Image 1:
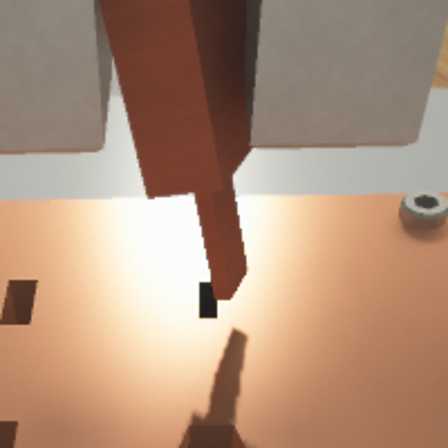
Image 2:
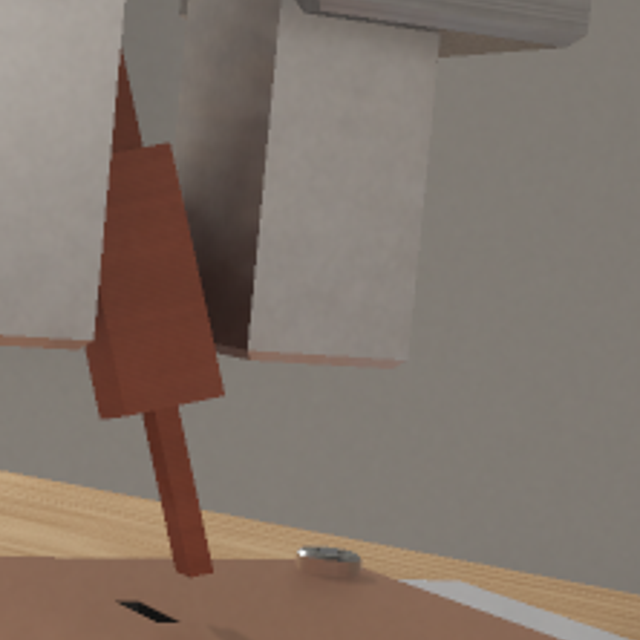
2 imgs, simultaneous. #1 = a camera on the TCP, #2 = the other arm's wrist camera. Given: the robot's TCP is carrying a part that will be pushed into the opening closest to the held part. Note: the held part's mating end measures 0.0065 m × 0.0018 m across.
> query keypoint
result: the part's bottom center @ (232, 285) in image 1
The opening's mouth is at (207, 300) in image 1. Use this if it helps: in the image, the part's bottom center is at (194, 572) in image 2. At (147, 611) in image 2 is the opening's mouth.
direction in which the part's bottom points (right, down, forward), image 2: [0.20, 0.98, -0.07]
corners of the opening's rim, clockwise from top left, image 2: (115, 601), (139, 601), (180, 621), (155, 622)
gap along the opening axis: 3.5 mm

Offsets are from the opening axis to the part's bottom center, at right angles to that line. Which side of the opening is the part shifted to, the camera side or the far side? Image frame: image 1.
The camera side, 2.1 mm.

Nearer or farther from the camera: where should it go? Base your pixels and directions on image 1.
farther
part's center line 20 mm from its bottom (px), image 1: (193, 78)

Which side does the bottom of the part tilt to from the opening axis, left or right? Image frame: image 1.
right

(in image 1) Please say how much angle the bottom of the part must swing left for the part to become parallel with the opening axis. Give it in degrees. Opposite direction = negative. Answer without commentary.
+14
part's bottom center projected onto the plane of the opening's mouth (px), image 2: (190, 618)

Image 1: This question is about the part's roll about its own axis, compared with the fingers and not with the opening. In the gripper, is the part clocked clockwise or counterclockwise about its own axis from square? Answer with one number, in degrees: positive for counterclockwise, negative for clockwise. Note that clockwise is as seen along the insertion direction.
-19

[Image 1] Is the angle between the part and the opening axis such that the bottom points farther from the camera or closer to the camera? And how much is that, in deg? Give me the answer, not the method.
closer, 11 deg
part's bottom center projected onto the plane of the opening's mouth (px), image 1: (230, 313)
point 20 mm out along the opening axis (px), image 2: (170, 350)
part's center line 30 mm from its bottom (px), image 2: (111, 185)

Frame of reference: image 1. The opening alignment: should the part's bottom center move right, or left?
left

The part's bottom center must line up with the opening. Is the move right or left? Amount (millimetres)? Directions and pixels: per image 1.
left, 2.6 mm
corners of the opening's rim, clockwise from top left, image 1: (197, 281), (215, 281), (217, 319), (198, 319)

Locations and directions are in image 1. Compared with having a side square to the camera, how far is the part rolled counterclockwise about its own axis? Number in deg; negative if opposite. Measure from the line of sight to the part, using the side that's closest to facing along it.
-21

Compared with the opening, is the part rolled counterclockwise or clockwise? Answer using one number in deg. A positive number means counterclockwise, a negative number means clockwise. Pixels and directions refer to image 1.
-18

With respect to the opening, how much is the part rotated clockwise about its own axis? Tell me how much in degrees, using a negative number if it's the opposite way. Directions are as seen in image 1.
+18
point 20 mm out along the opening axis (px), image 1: (215, 116)

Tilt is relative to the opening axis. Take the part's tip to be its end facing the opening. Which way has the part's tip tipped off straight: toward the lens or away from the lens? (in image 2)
Toward the lens, by 4°.

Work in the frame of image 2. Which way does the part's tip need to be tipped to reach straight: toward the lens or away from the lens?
Away from the lens, by 4°.

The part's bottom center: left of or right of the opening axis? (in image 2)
right

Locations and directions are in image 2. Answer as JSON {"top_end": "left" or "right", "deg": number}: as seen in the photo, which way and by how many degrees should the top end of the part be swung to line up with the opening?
{"top_end": "right", "deg": 17}
